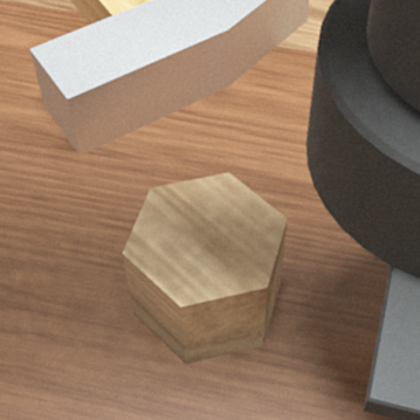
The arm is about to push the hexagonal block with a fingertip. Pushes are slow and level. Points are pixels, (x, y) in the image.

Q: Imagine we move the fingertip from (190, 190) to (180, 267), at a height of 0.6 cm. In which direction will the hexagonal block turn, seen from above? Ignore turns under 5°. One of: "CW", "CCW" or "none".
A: CCW
